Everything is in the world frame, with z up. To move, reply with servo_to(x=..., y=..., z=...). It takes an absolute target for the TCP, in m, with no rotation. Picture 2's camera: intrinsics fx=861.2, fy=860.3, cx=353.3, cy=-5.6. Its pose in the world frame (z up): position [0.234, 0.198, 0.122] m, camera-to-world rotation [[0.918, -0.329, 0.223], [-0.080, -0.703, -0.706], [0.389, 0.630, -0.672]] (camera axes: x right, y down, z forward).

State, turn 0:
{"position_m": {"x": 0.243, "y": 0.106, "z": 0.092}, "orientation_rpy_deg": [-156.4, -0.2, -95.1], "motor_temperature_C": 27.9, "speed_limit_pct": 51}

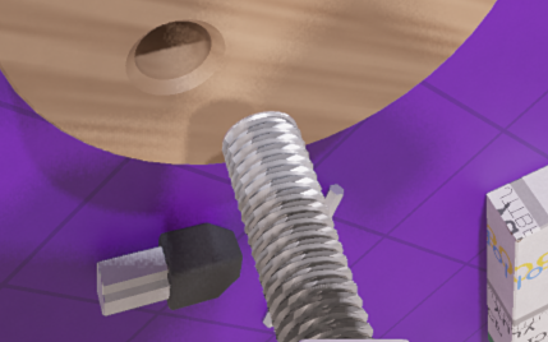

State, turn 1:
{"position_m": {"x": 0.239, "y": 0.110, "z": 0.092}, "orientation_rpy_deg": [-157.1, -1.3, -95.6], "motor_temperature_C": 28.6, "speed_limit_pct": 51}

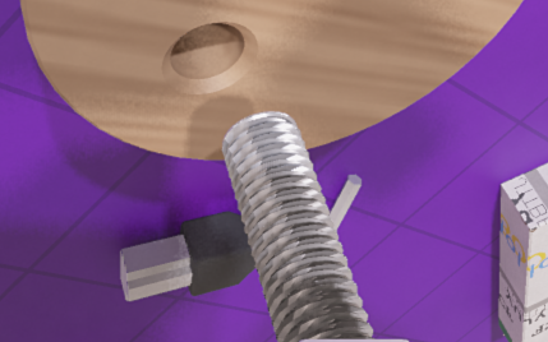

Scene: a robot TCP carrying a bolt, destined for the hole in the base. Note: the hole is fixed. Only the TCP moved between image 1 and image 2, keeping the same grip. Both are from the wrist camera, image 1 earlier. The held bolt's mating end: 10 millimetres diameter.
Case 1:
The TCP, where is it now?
{"x": 0.239, "y": 0.110, "z": 0.092}
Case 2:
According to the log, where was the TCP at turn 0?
{"x": 0.243, "y": 0.106, "z": 0.092}
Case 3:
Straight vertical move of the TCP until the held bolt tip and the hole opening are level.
servo_to(x=0.239, y=0.110, z=0.077)
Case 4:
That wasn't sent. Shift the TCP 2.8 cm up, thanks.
servo_to(x=0.239, y=0.110, z=0.120)
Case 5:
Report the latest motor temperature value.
28.6 C
